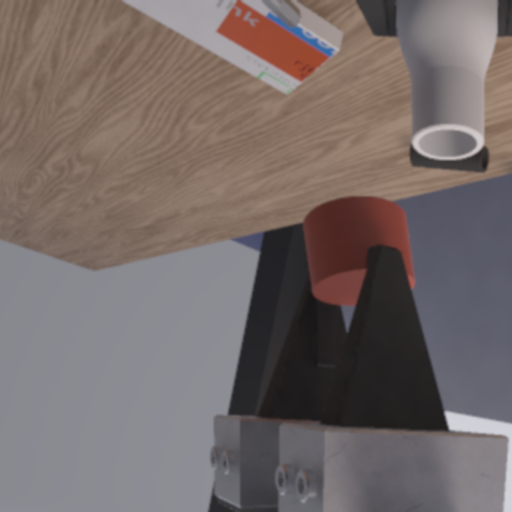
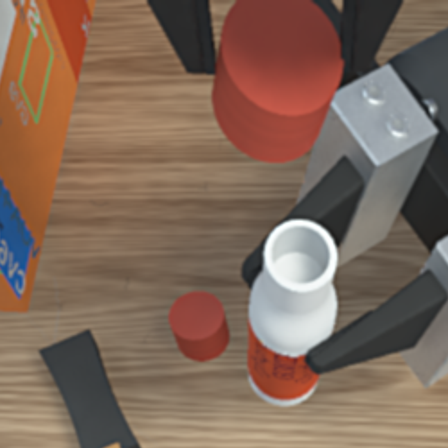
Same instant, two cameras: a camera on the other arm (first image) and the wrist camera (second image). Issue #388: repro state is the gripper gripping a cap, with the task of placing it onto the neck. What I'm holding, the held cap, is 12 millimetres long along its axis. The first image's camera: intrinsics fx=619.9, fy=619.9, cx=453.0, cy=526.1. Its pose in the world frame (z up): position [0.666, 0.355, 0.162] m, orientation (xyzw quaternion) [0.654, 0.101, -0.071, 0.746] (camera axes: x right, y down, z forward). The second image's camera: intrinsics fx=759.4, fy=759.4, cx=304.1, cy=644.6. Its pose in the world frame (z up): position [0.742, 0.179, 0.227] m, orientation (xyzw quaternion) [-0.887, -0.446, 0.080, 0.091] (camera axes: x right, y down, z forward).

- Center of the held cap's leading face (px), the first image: [354, 220]
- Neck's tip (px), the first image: [447, 144]
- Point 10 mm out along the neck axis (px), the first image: [448, 201]
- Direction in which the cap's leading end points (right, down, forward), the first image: [-0.13, -0.99, -0.05]
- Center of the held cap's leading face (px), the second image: [267, 106]
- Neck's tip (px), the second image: [300, 254]
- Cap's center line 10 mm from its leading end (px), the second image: [280, 62]
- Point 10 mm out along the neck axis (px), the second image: [305, 222]
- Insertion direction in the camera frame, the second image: [-0.09, 0.03, 1.00]
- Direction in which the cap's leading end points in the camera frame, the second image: [-0.23, -0.02, 0.97]
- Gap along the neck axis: 15 mm
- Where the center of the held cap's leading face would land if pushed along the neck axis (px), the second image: [264, 166]
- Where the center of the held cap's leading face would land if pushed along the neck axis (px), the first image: [352, 132]
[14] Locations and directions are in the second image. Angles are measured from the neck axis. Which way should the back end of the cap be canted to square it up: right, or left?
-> It should be canted left.
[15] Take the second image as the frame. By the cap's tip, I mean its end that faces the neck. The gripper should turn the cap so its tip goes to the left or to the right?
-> So the tip goes to the right.
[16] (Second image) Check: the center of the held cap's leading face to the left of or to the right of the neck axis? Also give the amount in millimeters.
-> Left, 8 mm
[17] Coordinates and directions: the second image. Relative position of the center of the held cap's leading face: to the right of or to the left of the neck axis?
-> Left
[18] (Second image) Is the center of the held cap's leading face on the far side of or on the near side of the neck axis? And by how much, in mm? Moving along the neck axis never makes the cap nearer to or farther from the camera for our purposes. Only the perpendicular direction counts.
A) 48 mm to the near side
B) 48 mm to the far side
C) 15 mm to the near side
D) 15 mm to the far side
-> D
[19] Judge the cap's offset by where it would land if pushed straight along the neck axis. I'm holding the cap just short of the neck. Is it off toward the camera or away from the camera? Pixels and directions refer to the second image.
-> It's off away from the camera.
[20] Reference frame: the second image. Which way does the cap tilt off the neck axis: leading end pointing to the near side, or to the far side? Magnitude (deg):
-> Far side, 2 degrees
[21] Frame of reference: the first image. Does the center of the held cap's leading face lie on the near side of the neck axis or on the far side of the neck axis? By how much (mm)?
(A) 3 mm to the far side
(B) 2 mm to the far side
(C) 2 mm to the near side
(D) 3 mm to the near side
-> D
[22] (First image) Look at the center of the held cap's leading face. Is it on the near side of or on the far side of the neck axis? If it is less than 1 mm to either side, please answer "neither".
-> Near side
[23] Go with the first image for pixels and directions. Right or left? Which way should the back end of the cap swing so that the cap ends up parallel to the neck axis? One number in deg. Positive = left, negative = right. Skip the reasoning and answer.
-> 7
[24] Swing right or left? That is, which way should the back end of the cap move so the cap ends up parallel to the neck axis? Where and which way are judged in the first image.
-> Left
